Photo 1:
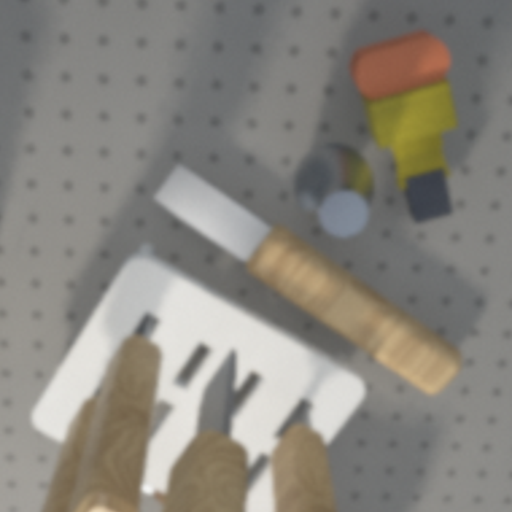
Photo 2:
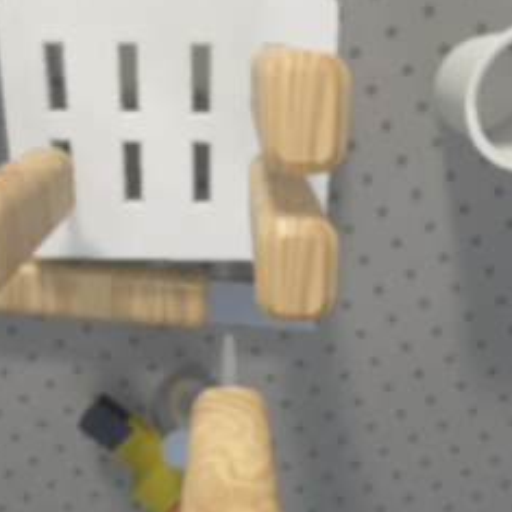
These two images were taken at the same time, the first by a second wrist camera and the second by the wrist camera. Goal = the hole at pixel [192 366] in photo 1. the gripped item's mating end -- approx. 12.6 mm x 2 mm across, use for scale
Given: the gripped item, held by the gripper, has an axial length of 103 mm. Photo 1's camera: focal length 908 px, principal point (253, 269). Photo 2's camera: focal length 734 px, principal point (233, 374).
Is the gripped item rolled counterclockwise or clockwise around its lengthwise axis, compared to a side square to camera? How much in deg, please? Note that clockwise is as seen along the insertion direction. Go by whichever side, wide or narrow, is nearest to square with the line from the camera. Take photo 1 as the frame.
Clockwise, 25.1°
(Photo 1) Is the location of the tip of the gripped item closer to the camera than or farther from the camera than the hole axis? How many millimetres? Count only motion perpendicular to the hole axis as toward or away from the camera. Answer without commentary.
Closer, 28 mm
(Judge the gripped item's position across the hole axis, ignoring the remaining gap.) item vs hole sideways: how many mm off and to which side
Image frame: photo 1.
7 mm, right
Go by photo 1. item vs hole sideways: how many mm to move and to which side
7 mm, left
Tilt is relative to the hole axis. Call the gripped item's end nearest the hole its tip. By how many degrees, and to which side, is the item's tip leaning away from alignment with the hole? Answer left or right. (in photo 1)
2.6 degrees, right
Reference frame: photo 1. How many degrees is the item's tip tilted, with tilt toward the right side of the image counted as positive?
2.6°
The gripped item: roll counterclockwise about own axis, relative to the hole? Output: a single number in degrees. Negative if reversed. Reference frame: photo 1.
0.8
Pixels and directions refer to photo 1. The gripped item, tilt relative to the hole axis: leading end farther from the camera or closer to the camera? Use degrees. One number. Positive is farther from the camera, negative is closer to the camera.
-3.8
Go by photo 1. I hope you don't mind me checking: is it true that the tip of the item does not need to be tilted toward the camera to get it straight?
Yes
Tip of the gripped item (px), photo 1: (220, 368)
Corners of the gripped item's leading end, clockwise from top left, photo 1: (232, 347), (236, 350), (208, 389), (204, 387)
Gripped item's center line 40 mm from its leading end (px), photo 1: (206, 489)
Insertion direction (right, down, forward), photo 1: [-0.02, -0.38, 0.92]
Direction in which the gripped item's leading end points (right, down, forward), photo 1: [0.03, -0.44, 0.90]
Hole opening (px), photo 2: (201, 174)
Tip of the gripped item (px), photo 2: (228, 363)
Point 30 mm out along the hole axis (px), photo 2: (195, 198)
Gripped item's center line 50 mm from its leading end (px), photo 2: (230, 485)
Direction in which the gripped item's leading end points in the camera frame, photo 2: [-0.01, -0.34, 0.94]
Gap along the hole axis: 52 mm
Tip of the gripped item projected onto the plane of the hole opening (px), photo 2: (229, 283)
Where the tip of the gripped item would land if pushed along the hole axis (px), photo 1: (222, 275)
